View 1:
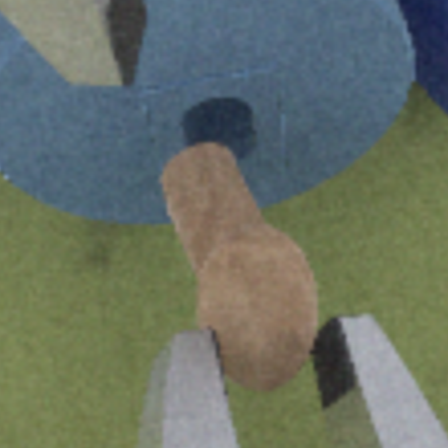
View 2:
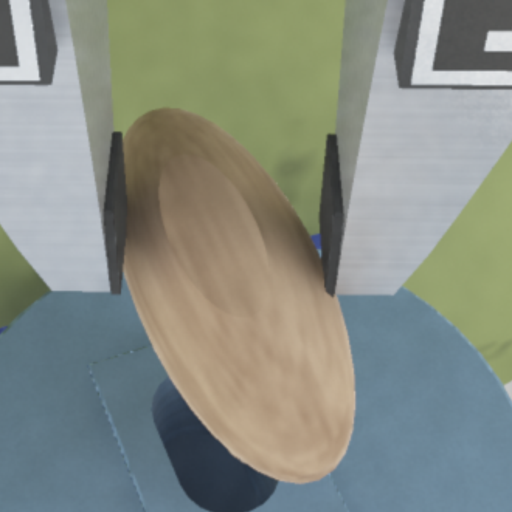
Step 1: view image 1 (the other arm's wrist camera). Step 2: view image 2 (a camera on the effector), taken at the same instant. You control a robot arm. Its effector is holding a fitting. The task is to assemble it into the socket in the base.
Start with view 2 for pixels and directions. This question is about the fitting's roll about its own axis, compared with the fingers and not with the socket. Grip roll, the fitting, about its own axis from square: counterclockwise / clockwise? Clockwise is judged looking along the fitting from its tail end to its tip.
counterclockwise

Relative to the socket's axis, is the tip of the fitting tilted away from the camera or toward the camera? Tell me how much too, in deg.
7° away

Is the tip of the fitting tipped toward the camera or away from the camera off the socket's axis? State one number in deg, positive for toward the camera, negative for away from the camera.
-7

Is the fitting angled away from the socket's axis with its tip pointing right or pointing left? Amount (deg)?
10° right

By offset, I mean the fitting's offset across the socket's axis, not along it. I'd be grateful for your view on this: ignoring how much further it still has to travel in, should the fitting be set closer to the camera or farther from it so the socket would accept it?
closer

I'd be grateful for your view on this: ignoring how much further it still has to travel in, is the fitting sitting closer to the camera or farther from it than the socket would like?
farther
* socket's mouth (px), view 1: [219, 133]
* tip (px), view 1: [198, 179]
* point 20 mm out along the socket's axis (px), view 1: [234, 210]
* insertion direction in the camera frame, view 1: [-0.23, -0.77, 0.60]
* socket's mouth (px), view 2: [214, 437]
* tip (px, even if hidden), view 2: [257, 390]
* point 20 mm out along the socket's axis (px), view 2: [220, 370]
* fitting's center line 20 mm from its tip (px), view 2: [240, 329]
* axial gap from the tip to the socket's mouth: 10.9 mm
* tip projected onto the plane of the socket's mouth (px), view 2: [252, 425]
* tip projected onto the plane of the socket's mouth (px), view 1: [190, 138]
